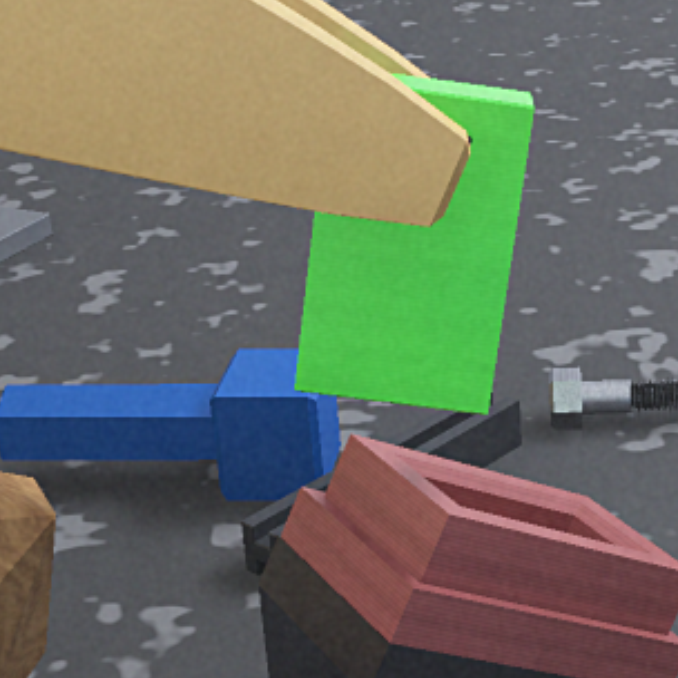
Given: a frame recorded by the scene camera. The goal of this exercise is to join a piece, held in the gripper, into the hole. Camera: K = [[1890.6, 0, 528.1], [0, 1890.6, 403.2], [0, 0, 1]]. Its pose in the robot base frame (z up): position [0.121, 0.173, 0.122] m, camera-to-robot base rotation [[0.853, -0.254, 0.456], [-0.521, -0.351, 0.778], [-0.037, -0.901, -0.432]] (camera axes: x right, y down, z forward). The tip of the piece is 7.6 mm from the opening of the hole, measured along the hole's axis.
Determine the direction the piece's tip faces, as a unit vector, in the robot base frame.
[-0.21, 0.01, -0.98]

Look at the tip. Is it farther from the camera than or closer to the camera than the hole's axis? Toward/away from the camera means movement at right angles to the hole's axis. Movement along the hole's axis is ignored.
closer

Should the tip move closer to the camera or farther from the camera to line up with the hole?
farther

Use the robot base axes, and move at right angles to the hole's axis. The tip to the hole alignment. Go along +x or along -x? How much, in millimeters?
+x, 18 mm

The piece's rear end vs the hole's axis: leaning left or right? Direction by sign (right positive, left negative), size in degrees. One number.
-14

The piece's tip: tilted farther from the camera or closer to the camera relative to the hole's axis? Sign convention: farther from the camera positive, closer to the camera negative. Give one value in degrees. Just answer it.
11

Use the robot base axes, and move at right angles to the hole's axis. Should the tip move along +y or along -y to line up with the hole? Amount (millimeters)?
-y, 2 mm

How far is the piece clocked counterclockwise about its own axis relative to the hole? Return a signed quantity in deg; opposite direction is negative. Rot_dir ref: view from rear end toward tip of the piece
-29

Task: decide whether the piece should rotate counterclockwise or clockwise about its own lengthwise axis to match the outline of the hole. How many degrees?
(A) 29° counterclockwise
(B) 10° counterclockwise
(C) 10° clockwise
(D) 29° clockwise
A

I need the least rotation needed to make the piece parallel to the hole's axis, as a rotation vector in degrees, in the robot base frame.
[0, 17, 0]
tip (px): (391, 392)
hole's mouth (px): (524, 504)
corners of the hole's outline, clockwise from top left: (408, 460), (578, 504), (637, 547), (463, 504)
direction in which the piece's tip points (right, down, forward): [-0.15, 0.93, 0.33]
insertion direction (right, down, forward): [-0.39, 0.91, 0.15]
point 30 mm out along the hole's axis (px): (632, 255)
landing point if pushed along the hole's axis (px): (364, 458)
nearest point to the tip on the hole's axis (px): (551, 442)
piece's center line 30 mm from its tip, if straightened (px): (503, 125)
